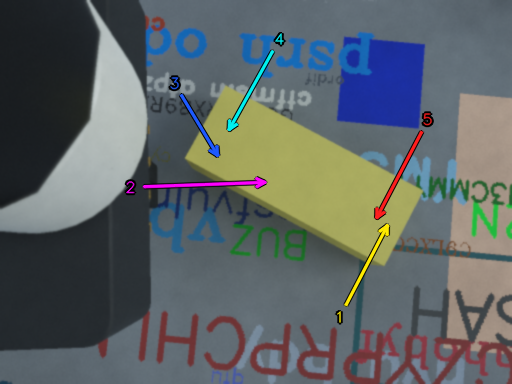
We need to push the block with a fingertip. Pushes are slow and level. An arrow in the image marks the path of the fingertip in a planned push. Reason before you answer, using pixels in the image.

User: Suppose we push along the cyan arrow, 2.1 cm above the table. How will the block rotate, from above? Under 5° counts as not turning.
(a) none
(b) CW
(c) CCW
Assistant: Center of mass: (301, 178)
Path: (272, 51) to (229, 129)
Looking along the push, its line passes 4.3 cm right of the center of mass.
Pushing on the right turns it counterclockwise.
Answer: c
